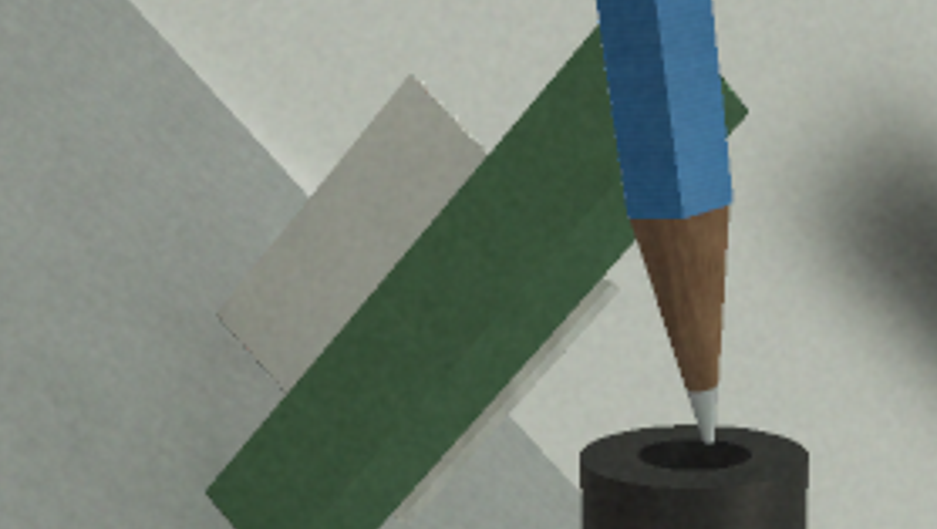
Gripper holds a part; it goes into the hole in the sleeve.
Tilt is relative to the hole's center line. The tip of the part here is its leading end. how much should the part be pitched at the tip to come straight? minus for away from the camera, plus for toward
+7°

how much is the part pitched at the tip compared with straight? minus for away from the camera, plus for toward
-7°

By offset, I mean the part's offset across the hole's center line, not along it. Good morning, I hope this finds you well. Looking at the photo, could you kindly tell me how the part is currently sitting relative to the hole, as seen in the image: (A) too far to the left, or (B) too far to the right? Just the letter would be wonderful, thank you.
B

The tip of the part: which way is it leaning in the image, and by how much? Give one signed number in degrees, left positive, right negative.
-7°

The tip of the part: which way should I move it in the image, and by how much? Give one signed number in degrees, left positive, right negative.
7°
